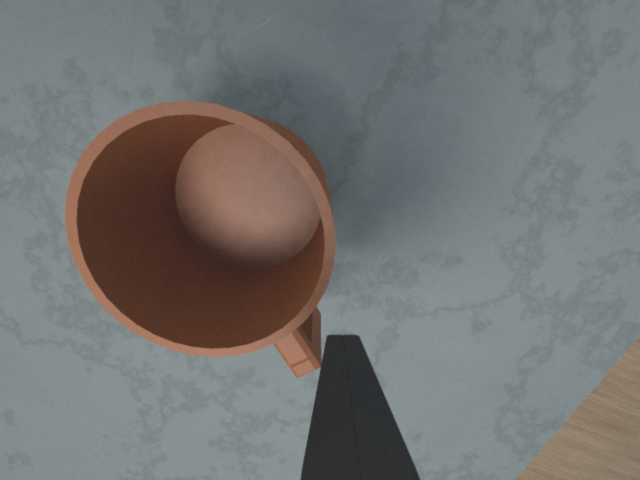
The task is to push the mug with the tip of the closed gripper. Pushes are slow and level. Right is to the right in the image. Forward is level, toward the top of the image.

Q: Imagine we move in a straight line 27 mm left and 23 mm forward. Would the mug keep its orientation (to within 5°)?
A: Yes.

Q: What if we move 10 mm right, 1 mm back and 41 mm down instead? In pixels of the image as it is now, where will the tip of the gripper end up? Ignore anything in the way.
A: (355, 292)

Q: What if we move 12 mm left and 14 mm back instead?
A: (313, 368)
